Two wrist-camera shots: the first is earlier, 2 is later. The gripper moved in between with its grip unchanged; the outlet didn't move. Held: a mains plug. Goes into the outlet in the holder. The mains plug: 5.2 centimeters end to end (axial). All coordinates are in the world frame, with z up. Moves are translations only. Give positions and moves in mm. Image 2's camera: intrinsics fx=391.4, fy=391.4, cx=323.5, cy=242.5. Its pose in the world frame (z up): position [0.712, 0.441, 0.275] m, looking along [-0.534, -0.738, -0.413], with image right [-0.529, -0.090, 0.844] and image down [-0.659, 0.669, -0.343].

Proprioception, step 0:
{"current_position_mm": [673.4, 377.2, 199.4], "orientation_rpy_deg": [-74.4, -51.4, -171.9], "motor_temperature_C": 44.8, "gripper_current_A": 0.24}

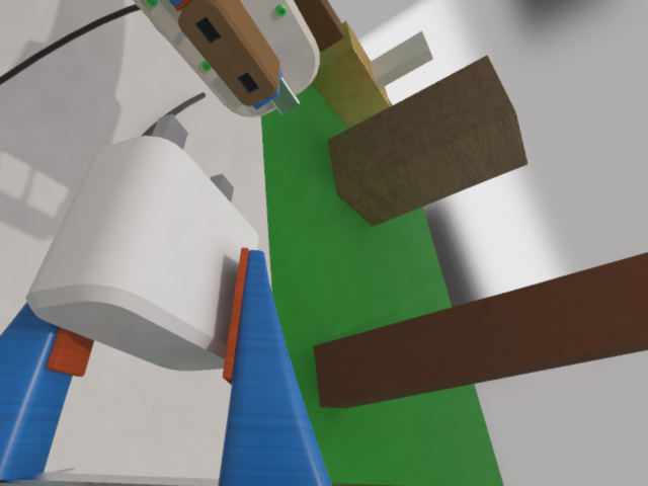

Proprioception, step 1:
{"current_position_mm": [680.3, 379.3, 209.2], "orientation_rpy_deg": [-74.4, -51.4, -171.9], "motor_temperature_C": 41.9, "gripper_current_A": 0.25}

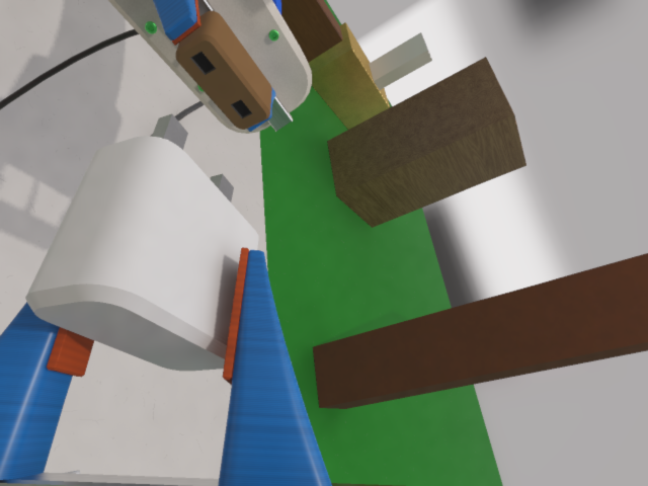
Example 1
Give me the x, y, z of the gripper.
[680.3, 379.3, 209.2]
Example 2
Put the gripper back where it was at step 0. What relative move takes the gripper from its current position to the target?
[-6.9, -2.1, -9.8]
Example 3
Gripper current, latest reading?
0.25 A
